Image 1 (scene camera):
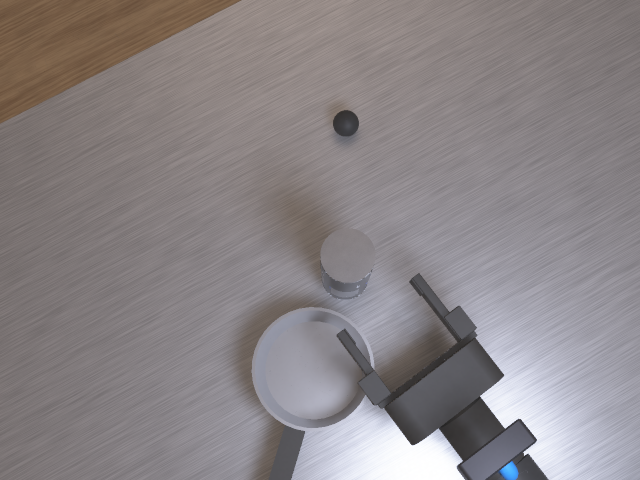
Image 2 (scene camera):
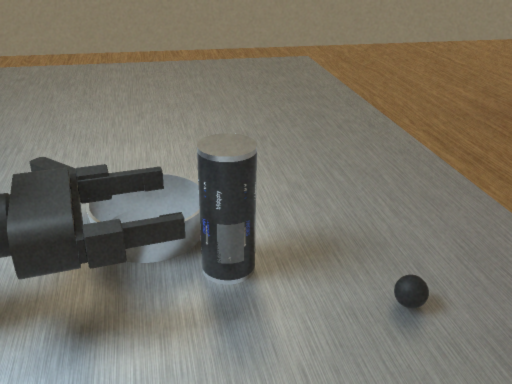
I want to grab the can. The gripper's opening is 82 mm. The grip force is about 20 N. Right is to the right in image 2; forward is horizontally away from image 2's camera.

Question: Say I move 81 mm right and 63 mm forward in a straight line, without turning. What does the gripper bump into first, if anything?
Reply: The can
